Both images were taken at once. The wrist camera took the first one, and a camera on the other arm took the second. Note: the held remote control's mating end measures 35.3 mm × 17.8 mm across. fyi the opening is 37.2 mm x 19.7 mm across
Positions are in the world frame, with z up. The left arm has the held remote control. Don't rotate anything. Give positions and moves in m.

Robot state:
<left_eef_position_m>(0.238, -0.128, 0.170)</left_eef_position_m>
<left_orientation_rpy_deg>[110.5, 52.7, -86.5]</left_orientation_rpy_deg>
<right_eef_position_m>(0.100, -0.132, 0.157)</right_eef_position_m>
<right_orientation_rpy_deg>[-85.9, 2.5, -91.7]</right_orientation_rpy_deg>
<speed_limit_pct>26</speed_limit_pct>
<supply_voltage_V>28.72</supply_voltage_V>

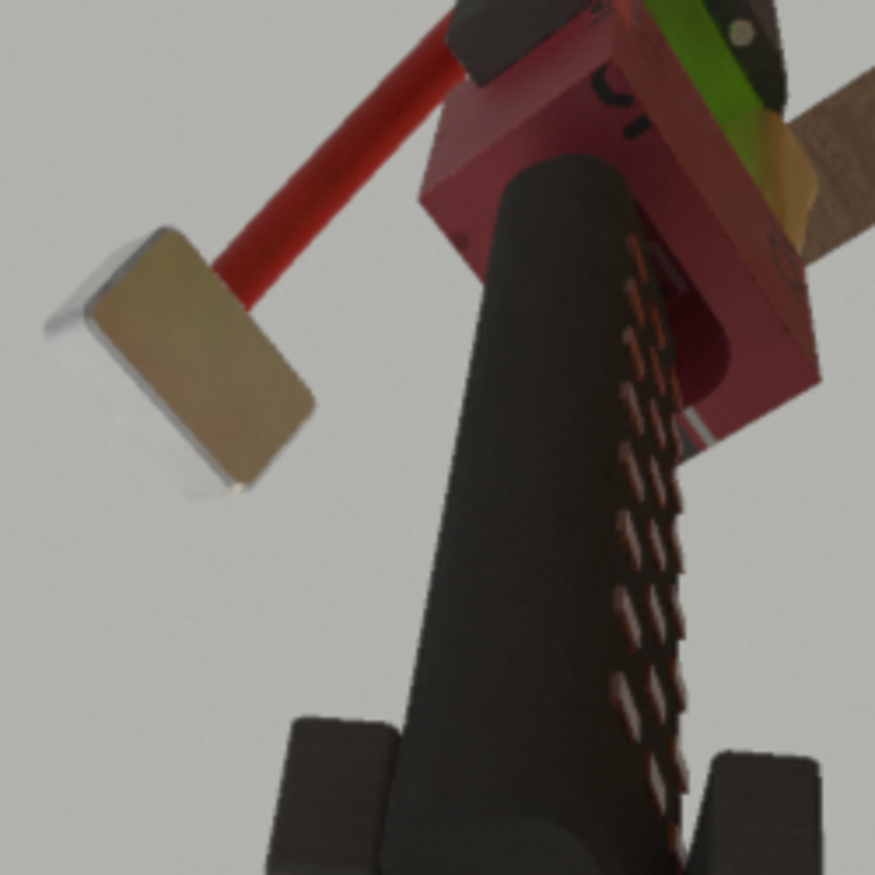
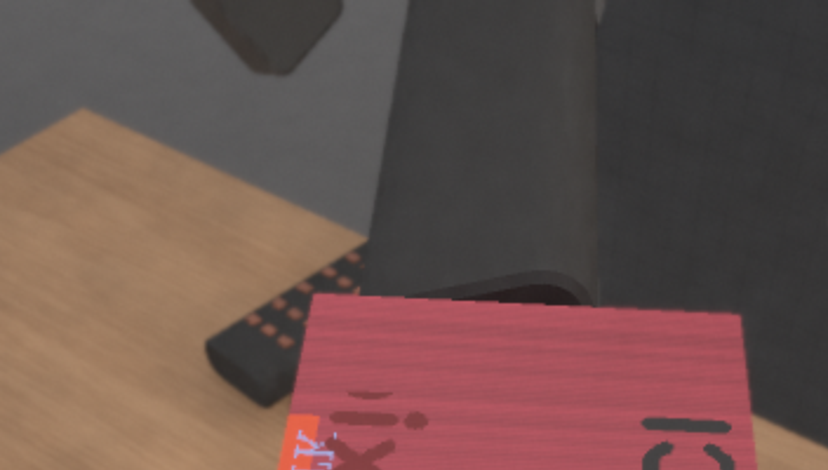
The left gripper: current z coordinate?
0.170

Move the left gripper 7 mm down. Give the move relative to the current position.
(0.000, 0.000, -0.007)
